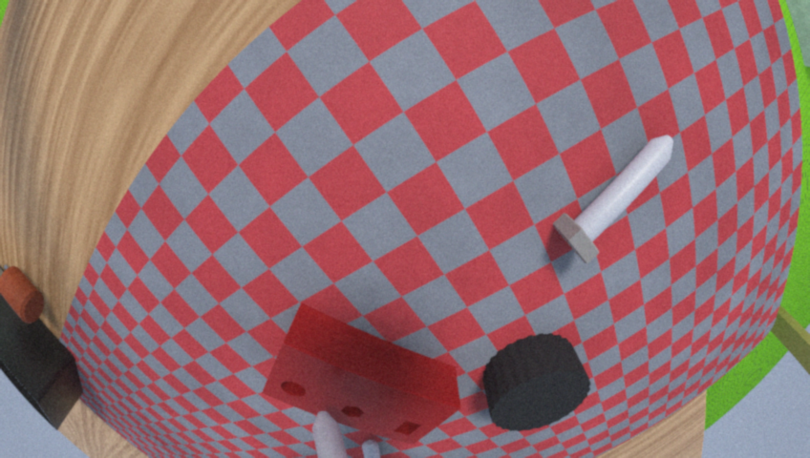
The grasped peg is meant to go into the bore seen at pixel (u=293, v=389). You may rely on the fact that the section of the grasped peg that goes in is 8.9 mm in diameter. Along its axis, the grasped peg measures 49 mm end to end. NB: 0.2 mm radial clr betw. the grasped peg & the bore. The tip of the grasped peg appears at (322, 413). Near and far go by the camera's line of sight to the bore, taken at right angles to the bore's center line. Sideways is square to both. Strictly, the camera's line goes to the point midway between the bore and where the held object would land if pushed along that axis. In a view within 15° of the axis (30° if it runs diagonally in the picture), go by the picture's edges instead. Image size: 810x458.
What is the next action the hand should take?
Swing the grasped peg's back end 22° to the left and 3° toward the viewer, pivoting on its tip. Move the grasped peg 12 mm to the left and 4 mm away from the viewer. Then guide it straight in.
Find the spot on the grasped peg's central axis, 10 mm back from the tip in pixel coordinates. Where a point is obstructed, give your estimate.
(328, 440)
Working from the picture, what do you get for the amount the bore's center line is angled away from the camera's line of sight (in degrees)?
57°
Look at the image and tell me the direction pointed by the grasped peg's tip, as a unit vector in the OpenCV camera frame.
[-0.32, -0.55, 0.78]
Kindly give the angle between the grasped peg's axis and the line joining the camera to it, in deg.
66°
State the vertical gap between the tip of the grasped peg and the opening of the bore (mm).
9 mm
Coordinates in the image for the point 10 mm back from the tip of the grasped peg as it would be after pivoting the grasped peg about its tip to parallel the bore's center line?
(316, 438)
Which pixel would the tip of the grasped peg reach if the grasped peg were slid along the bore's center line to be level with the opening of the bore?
(327, 392)
